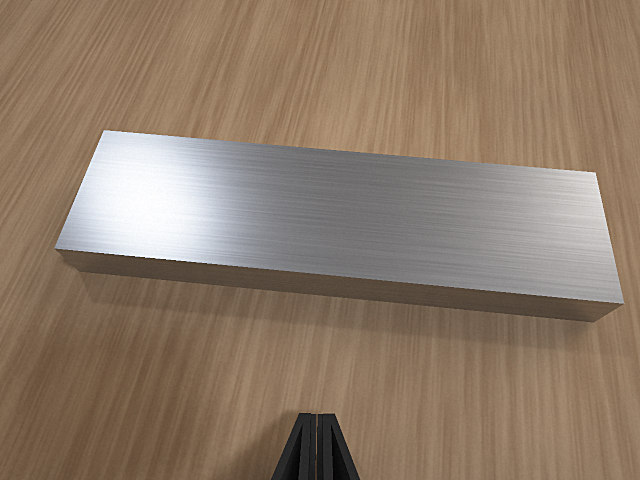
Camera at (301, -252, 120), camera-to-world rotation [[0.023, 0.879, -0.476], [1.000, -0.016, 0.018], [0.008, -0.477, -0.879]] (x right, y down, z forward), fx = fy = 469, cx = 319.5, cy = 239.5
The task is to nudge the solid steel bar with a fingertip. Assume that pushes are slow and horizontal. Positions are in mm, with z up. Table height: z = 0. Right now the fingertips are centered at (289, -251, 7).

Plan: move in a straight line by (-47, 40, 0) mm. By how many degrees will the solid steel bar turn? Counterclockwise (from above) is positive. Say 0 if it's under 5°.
15
